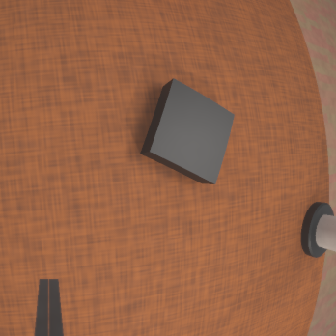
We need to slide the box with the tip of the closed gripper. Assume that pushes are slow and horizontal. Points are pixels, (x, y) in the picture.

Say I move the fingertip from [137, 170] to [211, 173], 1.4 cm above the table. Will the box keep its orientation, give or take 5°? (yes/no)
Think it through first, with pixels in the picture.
In the picture, it goes mostly right.
The center of mass is at [190, 133].
The push's line passes below the center of mass.
Pushing right, below the center of mass, turns it counterclockwise.
Answer: no
